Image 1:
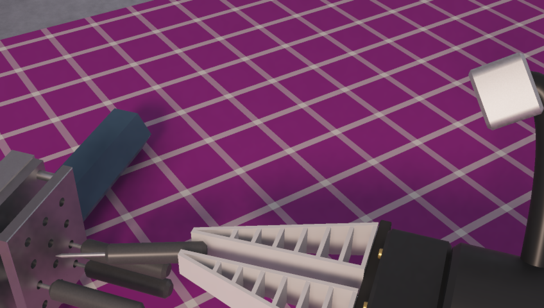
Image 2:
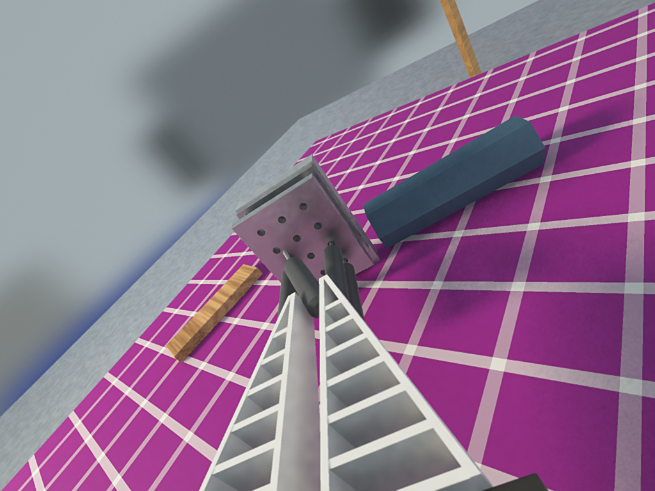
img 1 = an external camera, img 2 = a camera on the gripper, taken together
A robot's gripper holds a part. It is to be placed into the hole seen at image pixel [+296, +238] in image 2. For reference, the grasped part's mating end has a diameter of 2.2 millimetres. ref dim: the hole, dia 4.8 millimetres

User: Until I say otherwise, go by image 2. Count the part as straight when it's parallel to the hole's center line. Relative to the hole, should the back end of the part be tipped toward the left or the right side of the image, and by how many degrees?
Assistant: Toward the left side, 14 degrees
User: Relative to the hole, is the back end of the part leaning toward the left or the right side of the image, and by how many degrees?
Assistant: Toward the right side, 14 degrees
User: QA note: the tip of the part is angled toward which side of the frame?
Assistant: Left
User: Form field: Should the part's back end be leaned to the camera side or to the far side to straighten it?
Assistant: The back end should be leaned 14° to the far side.
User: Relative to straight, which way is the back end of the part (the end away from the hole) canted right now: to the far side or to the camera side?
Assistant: Camera side
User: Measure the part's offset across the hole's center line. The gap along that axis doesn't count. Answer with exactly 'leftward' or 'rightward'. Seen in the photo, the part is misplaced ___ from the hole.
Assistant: leftward
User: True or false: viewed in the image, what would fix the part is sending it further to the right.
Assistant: True
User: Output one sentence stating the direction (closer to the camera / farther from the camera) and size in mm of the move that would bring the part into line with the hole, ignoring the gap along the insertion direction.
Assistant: Move it 4 mm closer to the camera.
